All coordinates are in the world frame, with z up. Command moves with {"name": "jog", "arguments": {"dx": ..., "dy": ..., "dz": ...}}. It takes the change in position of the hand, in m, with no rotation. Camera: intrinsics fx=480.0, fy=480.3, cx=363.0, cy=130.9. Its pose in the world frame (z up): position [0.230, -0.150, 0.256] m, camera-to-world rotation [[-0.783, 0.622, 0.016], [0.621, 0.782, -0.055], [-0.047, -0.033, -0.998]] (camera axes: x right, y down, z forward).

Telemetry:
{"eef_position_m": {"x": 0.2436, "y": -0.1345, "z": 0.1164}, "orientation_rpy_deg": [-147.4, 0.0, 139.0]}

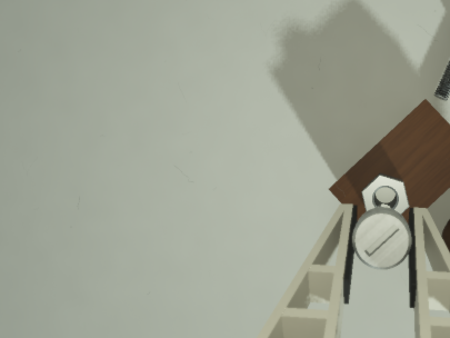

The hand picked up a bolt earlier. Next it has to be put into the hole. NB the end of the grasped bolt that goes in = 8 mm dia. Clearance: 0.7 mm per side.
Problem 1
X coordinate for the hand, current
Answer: 0.2436

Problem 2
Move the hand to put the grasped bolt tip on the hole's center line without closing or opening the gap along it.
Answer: {"name": "jog", "arguments": {"dx": -0.0020, "dy": -0.0012, "dz": 0.0000}}

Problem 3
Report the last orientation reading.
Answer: [-147.4, 0.0, 139.0]
